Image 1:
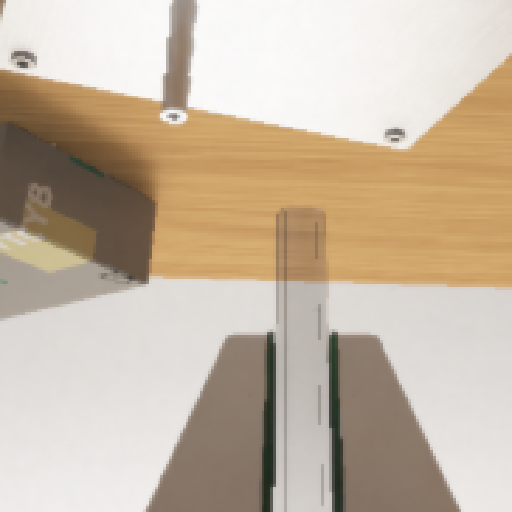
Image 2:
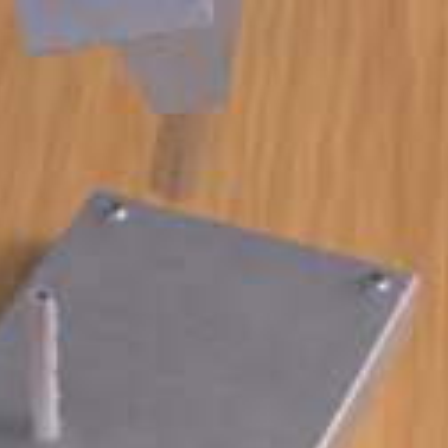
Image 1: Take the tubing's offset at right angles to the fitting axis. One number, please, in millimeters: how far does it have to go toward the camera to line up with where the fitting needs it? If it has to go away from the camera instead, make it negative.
+16 mm
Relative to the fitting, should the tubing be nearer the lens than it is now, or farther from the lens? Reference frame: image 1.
Nearer
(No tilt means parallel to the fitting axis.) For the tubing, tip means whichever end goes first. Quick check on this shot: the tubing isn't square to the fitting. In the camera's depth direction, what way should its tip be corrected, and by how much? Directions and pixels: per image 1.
Away from the camera, 7°
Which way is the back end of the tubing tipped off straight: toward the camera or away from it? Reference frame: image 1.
The back end is tipped away from the camera.
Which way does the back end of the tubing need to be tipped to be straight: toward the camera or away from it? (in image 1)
The back end needs to be tipped toward the camera.
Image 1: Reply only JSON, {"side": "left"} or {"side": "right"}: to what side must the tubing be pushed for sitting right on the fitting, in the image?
{"side": "left"}
